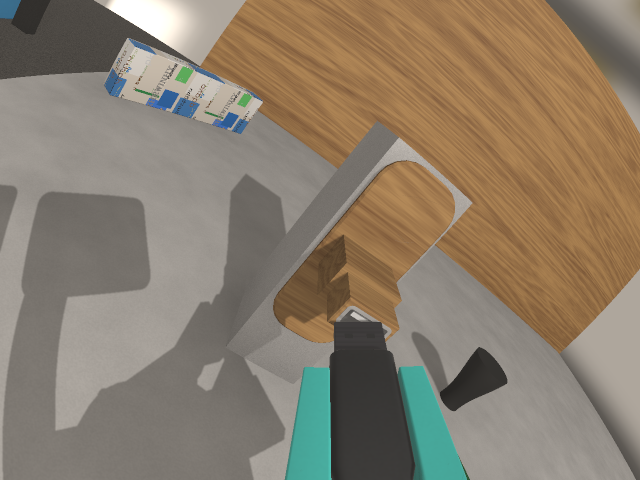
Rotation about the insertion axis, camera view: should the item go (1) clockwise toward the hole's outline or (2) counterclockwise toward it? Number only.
1
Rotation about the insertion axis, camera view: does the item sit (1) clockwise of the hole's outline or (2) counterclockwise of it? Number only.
2
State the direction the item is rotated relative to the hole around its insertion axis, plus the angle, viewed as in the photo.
counterclockwise, 36.2°
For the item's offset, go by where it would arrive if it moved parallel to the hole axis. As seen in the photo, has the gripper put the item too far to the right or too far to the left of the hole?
It has put it too far to the left.
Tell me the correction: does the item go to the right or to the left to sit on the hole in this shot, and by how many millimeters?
To the right, 2 millimeters
